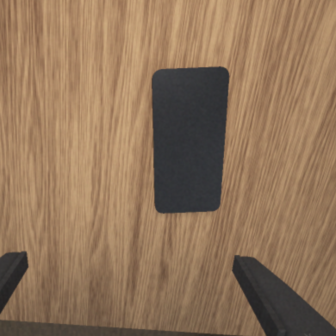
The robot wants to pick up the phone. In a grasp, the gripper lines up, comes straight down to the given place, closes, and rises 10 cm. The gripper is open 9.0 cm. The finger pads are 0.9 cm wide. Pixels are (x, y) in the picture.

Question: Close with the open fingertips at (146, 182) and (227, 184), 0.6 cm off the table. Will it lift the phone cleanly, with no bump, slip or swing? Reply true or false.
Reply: true
